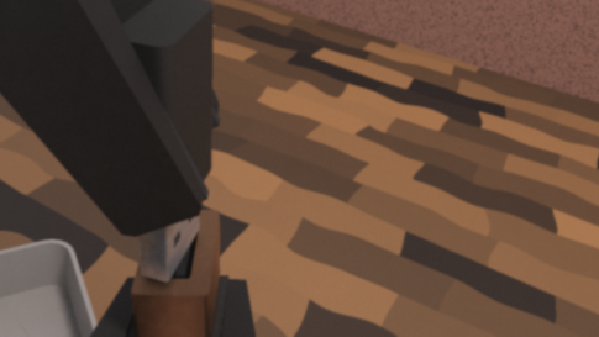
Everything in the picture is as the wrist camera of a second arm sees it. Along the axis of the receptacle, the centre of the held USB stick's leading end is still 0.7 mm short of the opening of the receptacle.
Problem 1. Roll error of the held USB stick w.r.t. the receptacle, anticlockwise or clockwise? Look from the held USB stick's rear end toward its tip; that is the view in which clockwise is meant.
clockwise
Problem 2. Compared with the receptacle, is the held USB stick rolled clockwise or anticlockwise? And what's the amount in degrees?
16.7° clockwise
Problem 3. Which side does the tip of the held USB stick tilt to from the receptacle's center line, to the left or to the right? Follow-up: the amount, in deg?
1.1° left
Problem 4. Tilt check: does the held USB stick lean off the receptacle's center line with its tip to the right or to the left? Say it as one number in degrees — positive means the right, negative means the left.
-1.1
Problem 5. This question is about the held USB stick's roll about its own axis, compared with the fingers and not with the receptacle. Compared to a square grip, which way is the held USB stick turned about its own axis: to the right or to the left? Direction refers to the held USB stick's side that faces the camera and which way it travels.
left
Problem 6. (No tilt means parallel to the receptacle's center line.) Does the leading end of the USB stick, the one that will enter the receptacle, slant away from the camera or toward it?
away
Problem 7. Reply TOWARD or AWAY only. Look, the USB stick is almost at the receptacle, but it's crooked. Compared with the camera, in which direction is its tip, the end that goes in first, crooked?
AWAY
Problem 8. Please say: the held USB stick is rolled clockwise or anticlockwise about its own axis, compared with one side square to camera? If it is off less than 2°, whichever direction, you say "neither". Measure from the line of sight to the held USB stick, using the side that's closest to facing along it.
clockwise
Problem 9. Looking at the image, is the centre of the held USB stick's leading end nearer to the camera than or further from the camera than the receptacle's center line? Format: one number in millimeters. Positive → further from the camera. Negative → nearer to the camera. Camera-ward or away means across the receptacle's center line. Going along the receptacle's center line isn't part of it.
-1.2
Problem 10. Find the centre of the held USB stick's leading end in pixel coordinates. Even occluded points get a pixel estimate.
[171, 251]
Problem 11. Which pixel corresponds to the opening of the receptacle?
[178, 248]
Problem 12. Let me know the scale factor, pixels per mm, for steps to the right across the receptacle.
6.4
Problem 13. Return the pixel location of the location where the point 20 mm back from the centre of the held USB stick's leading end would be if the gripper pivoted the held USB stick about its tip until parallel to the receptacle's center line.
[166, 141]
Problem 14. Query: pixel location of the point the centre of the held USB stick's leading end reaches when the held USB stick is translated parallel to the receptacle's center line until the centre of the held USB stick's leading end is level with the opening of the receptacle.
[171, 254]
